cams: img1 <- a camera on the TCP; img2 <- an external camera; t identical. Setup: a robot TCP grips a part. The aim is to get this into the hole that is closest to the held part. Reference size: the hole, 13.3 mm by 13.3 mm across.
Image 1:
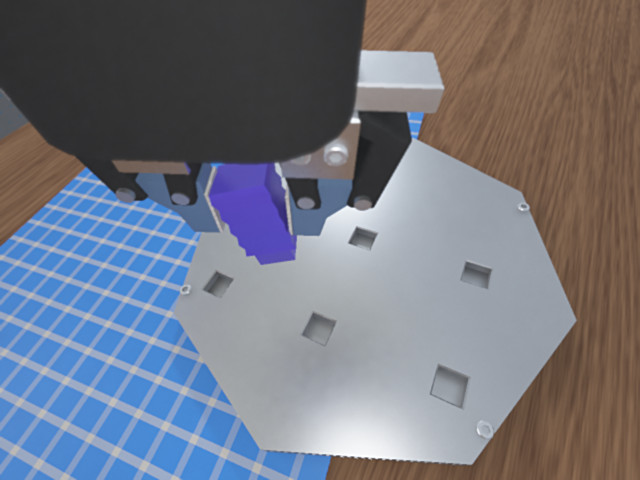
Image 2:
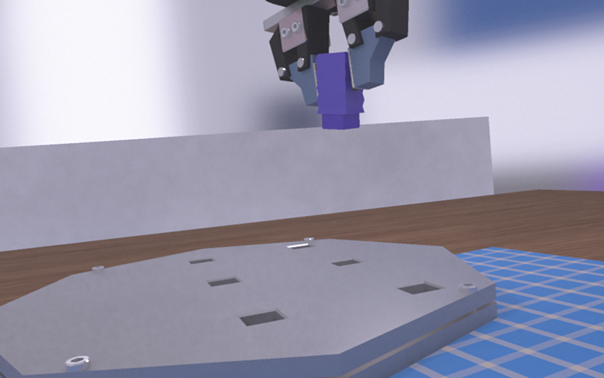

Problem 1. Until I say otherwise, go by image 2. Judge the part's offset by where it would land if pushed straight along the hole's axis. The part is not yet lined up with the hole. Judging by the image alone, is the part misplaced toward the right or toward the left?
Toward the right

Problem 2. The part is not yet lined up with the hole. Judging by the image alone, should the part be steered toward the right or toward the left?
Toward the left

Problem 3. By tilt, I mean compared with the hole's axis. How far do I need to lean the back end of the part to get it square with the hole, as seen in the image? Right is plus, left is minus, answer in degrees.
-4°

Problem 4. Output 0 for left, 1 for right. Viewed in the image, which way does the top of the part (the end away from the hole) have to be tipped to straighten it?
0

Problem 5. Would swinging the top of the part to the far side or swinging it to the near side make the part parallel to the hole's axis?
Far side

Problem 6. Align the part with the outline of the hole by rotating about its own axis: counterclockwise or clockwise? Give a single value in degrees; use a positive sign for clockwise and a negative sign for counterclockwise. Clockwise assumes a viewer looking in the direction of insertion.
+27

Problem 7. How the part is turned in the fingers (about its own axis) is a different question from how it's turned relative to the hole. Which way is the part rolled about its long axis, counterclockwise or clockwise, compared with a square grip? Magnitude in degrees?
Counterclockwise, 2 degrees

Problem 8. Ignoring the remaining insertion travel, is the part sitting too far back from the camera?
No.

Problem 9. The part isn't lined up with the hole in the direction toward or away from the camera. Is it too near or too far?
Too near
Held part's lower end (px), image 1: (279, 248)
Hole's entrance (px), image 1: (318, 327)
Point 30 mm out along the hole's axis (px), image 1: (311, 302)
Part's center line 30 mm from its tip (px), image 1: (247, 188)
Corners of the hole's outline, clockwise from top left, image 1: (312, 312), (335, 321), (324, 344), (301, 334)
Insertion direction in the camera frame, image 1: [0.10, 0.60, 0.79]
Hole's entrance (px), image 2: (345, 261)
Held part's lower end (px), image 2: (341, 128)
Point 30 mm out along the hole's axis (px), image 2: (341, 203)
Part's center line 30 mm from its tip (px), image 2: (340, 65)
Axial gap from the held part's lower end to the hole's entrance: 67 mm
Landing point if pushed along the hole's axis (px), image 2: (352, 264)
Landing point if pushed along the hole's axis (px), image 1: (304, 320)
